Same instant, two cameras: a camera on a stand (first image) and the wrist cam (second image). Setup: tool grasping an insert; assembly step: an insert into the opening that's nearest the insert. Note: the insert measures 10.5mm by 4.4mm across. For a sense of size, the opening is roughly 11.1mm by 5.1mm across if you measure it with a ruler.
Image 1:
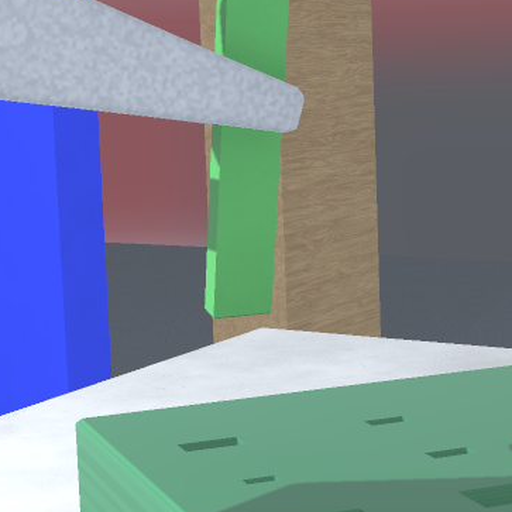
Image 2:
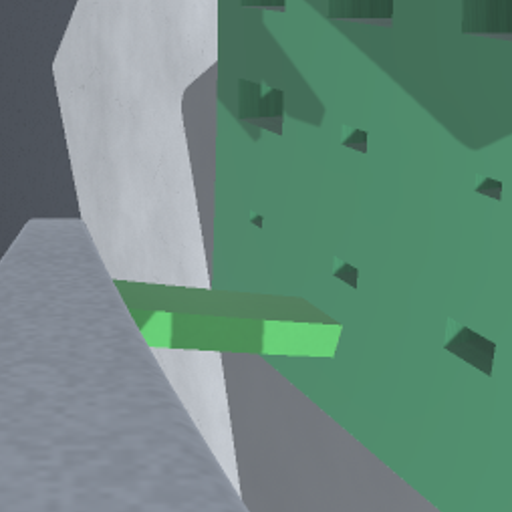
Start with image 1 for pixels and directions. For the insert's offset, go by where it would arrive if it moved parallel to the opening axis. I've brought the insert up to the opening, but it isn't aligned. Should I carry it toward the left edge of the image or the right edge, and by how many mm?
The left edge, 5.5 mm

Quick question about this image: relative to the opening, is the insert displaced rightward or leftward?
It's displaced rightward.

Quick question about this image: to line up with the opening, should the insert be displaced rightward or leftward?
It should be displaced leftward.

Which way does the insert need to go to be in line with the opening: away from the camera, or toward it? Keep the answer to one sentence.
It needs to go away from the camera.

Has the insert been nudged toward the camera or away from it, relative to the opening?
Toward it

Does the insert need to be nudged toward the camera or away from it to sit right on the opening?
Away from it

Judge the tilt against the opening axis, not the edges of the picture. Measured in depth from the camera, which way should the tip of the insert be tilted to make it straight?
Toward the camera

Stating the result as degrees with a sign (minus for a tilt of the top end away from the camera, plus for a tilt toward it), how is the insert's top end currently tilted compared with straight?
+12°

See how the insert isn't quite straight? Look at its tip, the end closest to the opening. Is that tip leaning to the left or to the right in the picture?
Left
